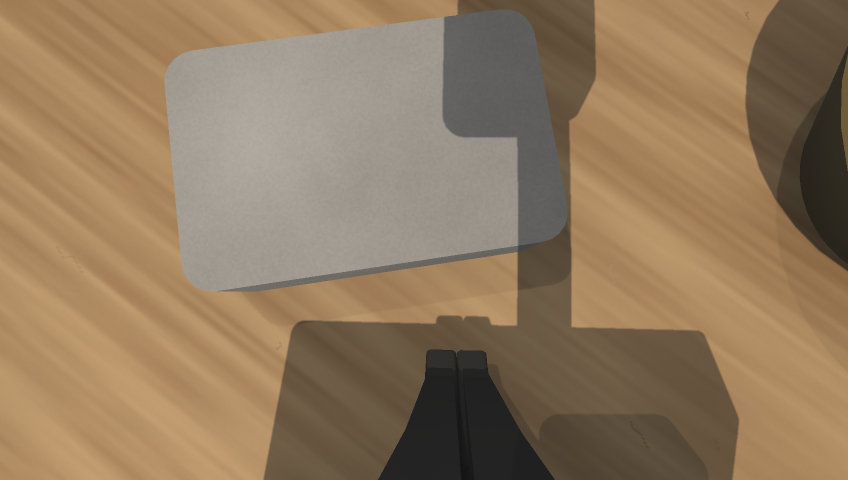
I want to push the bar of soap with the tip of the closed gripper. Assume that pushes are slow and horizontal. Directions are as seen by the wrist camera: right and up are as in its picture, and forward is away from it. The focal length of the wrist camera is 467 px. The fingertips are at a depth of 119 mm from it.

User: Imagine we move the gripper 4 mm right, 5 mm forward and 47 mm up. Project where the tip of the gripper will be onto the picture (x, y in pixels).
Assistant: [466, 184]

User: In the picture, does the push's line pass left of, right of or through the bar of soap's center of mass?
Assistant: Right of it

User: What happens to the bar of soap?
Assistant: It slides, and turns counterclockwise by about 20° (seen from above).
